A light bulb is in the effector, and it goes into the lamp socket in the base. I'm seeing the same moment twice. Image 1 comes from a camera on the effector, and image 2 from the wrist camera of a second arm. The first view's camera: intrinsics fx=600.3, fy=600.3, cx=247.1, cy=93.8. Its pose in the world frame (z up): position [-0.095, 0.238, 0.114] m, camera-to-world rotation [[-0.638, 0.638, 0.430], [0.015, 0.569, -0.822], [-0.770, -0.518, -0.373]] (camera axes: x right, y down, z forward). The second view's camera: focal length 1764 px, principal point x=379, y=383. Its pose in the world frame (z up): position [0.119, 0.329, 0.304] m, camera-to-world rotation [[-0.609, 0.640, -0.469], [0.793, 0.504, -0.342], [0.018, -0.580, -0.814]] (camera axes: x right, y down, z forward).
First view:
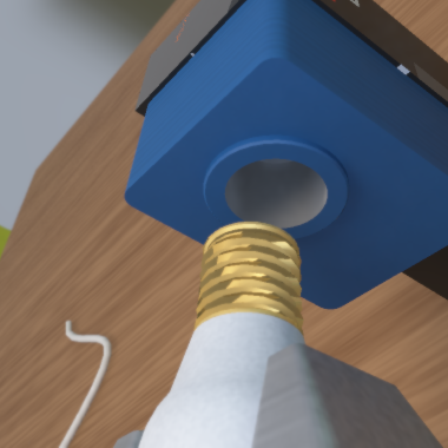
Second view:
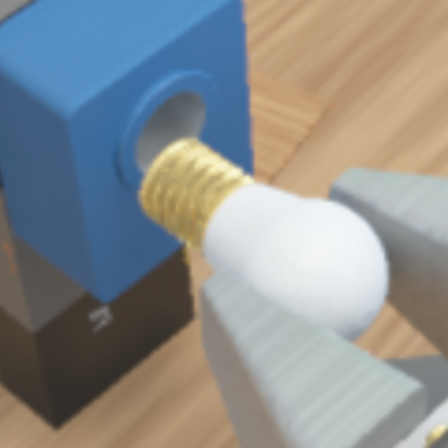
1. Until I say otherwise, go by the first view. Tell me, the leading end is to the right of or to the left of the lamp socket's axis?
Left

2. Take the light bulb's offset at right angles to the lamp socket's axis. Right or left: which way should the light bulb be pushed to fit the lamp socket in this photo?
It should be pushed to the right.

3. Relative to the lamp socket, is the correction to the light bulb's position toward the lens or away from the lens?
Toward the lens

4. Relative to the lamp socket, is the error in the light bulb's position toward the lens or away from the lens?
Away from the lens

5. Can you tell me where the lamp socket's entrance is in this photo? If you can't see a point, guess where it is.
x=275, y=195

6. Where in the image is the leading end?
x=251, y=250

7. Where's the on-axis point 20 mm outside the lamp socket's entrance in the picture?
x=275, y=296

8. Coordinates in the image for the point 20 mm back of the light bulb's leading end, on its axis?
x=247, y=363

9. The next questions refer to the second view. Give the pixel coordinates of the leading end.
x=171, y=176

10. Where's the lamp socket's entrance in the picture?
x=170, y=133

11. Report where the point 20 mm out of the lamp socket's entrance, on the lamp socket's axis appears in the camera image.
x=247, y=188

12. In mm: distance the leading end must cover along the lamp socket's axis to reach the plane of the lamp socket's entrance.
7.4 mm

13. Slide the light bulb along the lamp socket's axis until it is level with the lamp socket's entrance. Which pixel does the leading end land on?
x=143, y=156

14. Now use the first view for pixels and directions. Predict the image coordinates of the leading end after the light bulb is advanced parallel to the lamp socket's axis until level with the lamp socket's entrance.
x=253, y=217
